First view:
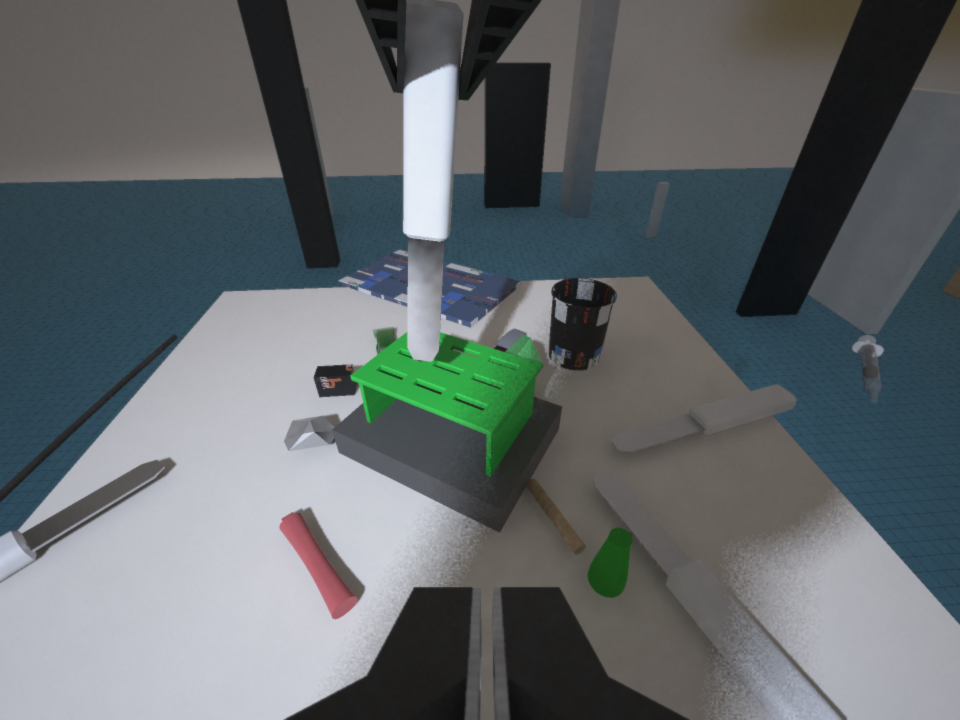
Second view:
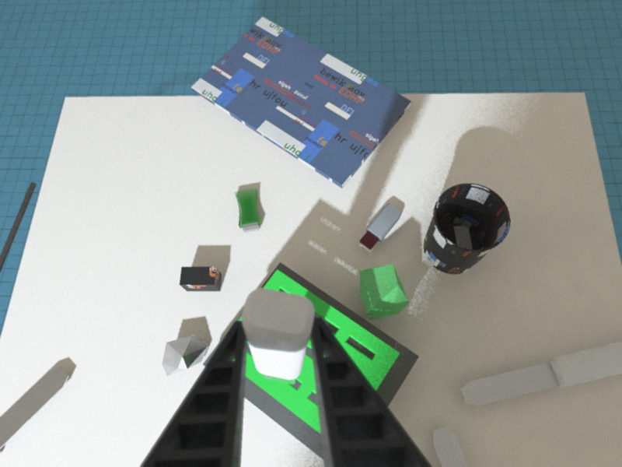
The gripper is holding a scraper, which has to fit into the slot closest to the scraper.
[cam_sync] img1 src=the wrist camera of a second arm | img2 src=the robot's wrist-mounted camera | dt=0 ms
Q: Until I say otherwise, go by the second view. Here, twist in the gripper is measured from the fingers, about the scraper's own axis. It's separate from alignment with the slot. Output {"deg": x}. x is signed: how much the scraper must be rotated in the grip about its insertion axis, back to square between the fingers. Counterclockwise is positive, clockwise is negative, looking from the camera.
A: {"deg": 14.3}
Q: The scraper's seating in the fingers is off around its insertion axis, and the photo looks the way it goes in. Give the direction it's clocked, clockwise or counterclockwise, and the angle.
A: clockwise, 14.3°
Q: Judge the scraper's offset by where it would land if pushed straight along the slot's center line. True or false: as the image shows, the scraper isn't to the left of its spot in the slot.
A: False
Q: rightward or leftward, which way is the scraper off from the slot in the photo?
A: leftward
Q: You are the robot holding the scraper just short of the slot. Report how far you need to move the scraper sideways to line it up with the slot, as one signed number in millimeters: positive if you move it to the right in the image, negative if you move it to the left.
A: +1.5 mm
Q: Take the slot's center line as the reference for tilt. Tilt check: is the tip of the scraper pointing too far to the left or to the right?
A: left
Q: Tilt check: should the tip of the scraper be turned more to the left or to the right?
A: right
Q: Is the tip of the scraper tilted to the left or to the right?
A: The tip is tilted to the left.
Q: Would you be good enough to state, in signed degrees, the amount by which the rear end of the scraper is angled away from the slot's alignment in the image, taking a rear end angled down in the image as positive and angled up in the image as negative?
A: -2.8°
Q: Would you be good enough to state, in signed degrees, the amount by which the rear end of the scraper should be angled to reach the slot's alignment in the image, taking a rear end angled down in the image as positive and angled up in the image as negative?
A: +2.8°
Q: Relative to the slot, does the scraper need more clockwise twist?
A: Yes.
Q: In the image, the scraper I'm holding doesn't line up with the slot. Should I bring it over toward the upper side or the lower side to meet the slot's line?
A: upper
